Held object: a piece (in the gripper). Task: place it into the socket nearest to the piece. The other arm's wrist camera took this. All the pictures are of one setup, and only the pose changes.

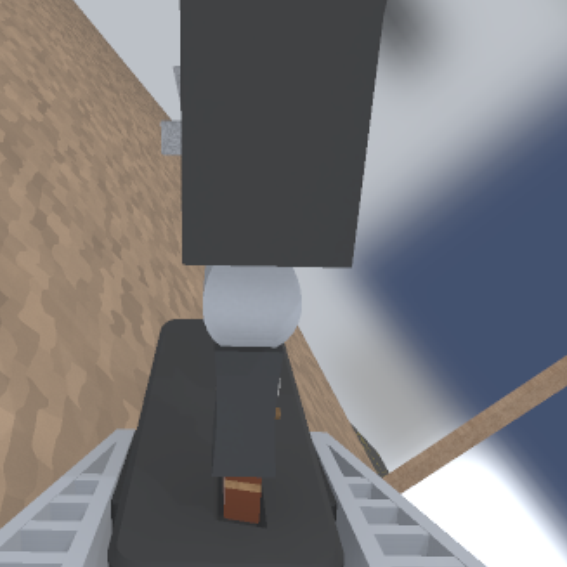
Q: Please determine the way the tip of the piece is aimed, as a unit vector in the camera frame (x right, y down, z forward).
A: [-0.03, 0.93, 0.36]

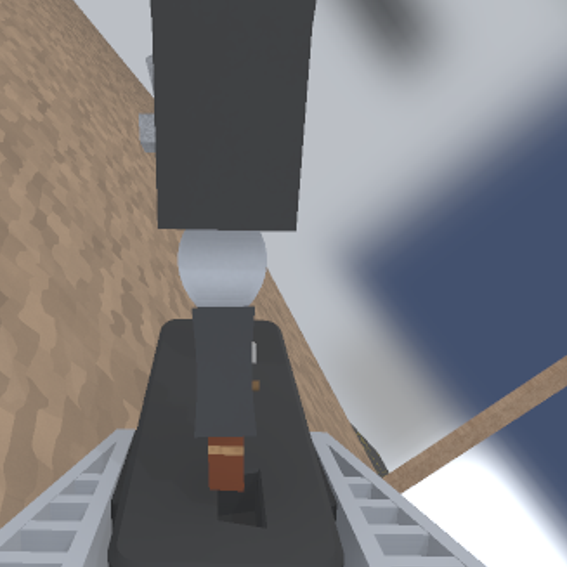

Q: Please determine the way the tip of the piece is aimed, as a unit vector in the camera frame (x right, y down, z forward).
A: [0.02, 0.99, 0.10]

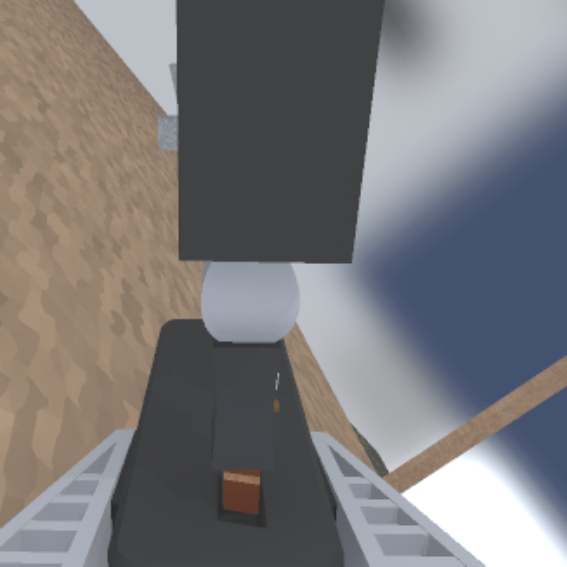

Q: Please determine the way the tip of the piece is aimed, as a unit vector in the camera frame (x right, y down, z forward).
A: [-0.02, 0.92, 0.40]

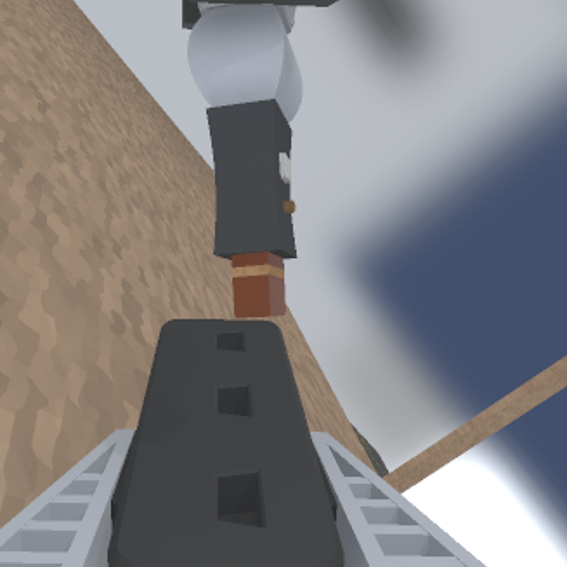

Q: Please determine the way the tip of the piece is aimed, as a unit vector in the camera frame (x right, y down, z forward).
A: [0.05, 0.99, 0.09]

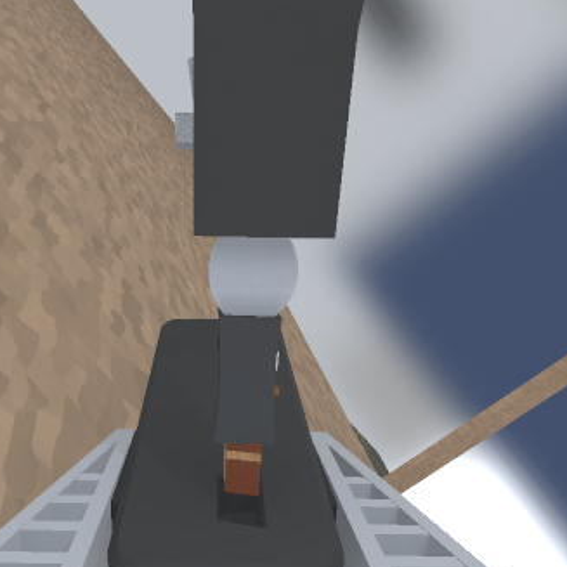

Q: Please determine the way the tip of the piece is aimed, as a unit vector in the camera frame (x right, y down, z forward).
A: [-0.04, 0.98, 0.19]

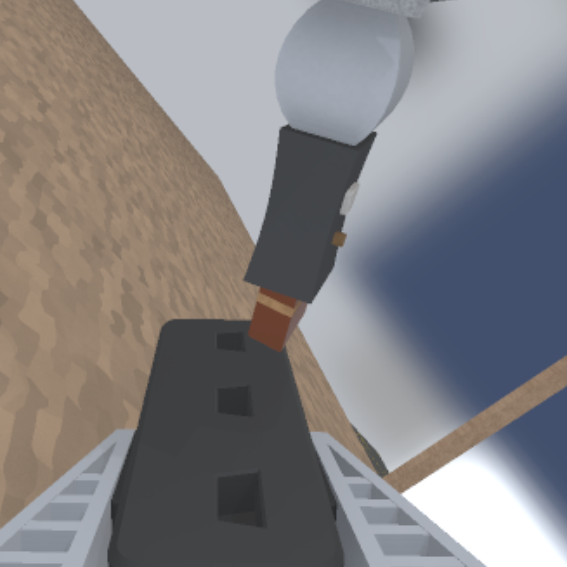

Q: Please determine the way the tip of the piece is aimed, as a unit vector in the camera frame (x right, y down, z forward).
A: [-0.20, 0.82, 0.53]

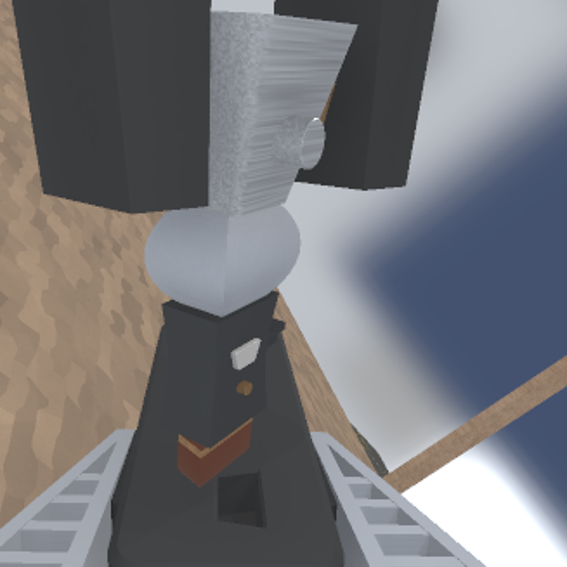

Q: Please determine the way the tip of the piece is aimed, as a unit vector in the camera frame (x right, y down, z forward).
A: [-0.06, 0.88, 0.47]

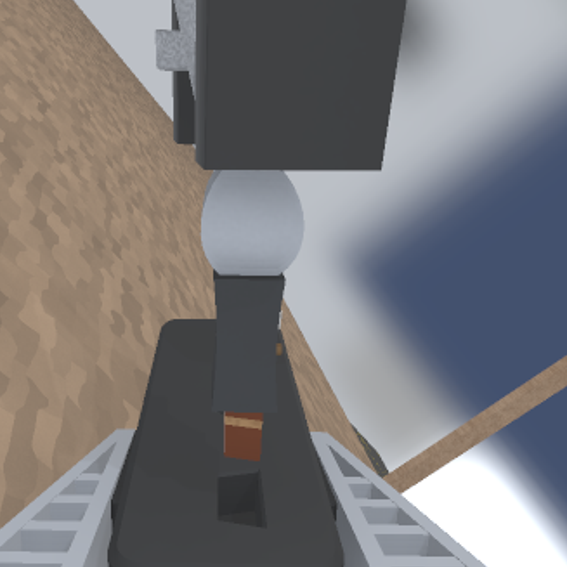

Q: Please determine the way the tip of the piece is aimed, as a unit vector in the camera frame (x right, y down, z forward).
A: [-0.02, 0.92, 0.40]
